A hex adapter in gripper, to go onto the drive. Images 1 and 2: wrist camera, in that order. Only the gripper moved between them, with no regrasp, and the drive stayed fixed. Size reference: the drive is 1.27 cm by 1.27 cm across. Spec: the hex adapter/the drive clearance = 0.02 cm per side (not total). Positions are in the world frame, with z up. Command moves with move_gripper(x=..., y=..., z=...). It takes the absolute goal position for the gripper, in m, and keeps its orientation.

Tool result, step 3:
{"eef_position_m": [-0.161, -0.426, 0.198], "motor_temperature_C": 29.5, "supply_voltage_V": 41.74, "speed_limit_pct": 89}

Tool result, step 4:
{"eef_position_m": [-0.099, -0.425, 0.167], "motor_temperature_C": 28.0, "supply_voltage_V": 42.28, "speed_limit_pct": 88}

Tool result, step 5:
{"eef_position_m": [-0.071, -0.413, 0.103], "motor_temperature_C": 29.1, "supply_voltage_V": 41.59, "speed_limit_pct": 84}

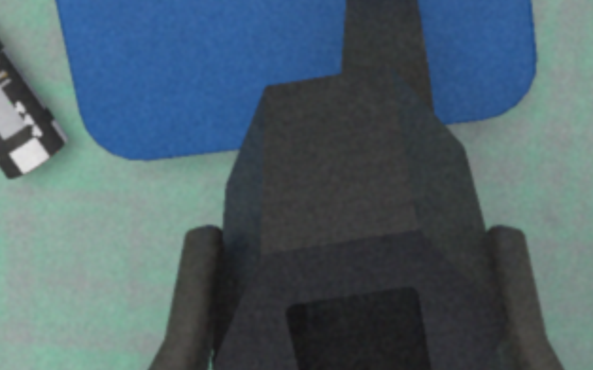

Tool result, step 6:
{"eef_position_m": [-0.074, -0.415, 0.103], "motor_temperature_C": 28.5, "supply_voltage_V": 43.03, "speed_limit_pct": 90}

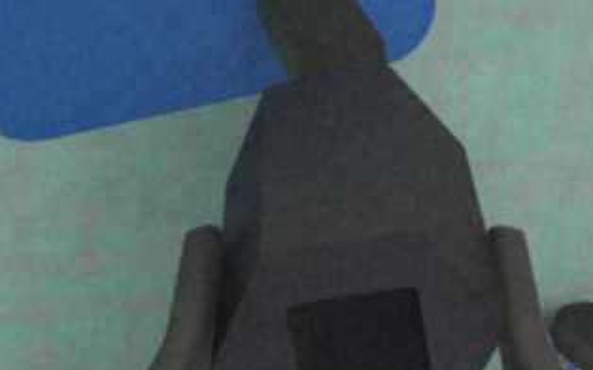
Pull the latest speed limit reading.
90%
